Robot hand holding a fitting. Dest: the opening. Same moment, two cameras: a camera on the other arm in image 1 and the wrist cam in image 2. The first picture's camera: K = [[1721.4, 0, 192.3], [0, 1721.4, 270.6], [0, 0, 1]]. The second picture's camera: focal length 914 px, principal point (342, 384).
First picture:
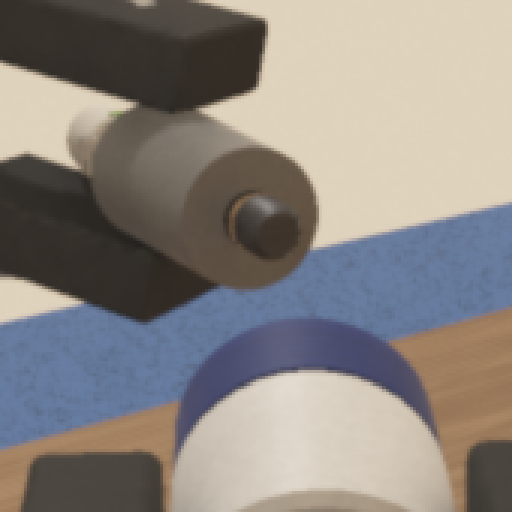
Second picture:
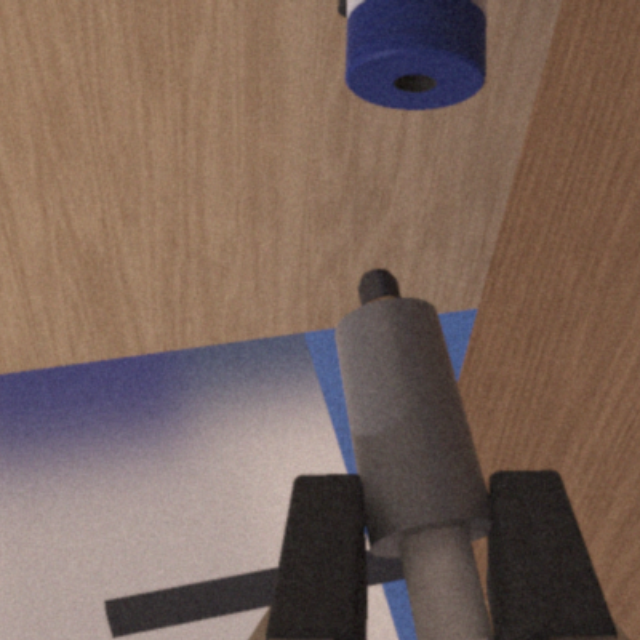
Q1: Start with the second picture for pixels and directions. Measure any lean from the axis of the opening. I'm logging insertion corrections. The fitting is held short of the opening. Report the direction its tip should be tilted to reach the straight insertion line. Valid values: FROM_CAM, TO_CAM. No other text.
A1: TO_CAM
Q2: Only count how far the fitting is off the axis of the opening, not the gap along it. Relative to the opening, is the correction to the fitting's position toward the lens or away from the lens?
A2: Away from the lens
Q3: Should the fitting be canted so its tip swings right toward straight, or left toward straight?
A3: Right
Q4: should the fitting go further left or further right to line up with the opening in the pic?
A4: further right
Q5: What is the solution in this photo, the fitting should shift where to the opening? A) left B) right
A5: B
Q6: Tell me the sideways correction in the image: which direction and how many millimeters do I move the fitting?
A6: Right, 4.4 mm
